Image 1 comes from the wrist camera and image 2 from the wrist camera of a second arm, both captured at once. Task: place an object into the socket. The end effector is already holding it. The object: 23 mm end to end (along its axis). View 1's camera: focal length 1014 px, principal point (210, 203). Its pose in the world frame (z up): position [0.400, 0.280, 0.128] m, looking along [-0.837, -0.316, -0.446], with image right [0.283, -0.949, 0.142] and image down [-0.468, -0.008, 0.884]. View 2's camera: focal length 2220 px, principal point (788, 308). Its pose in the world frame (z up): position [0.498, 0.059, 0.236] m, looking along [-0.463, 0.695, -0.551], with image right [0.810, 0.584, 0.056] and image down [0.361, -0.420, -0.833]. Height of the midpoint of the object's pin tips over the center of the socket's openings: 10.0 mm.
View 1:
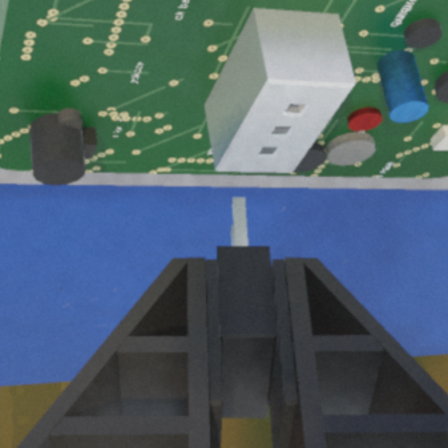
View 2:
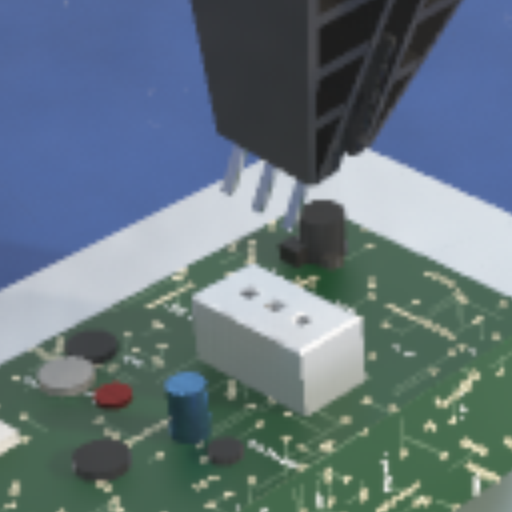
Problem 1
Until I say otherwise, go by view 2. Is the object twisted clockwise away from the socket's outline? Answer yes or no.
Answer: No
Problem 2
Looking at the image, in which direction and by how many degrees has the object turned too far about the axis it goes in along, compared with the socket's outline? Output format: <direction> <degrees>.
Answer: counterclockwise 14
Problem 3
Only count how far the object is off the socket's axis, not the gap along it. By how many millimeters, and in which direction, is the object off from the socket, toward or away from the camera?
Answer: 9.4 mm away from the camera
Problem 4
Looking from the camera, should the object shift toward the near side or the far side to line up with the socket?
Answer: Near side
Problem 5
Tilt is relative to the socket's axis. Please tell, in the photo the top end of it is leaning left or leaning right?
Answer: right
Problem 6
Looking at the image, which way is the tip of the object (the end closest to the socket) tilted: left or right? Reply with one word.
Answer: left
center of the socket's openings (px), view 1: (282, 131)
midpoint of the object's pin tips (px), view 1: (236, 229)
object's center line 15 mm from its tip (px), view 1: (242, 323)
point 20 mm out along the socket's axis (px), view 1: (311, 275)
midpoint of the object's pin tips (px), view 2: (258, 209)
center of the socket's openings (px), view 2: (275, 305)
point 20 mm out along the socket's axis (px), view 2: (265, 180)
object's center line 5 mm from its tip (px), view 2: (267, 180)
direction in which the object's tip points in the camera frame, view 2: [-0.37, 0.78, 0.50]
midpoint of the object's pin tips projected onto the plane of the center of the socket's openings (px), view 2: (263, 269)
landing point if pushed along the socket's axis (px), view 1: (225, 162)
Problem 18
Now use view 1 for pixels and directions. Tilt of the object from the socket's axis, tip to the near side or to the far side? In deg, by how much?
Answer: 18° to the far side
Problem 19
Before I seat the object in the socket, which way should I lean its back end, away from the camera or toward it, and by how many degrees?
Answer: Away from the camera, by 18 degrees.
